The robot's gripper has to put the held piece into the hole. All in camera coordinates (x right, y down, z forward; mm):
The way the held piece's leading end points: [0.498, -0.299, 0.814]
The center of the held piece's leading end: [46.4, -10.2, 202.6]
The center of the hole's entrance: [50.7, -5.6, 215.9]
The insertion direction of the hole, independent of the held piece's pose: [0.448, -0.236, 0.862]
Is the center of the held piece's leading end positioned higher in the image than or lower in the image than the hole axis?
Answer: Higher
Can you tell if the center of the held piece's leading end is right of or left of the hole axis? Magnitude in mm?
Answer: Right, 1 mm
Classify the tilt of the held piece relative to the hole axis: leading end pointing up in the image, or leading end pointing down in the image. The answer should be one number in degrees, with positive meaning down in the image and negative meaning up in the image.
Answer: -4.2
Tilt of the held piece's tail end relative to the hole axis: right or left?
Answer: Left
